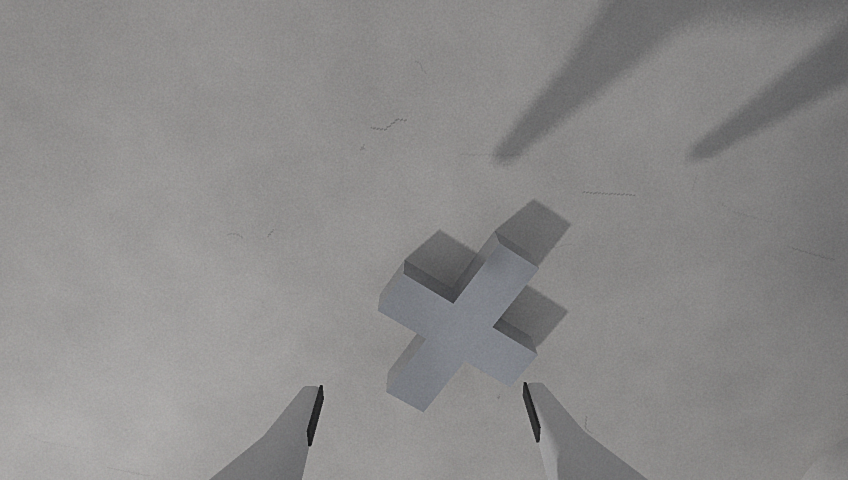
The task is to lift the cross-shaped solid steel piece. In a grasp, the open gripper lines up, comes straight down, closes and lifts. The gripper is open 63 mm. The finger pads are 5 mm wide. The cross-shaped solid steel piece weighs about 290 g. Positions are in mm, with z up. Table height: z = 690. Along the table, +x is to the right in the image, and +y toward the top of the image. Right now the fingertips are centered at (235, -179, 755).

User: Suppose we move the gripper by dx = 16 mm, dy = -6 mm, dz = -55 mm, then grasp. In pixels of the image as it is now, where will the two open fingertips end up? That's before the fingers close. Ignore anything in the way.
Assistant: (385, 321) and (536, 319)

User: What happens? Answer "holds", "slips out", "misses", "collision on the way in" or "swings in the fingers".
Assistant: holds

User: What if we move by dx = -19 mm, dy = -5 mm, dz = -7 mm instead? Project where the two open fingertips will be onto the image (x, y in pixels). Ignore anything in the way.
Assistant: (270, 391) and (461, 388)
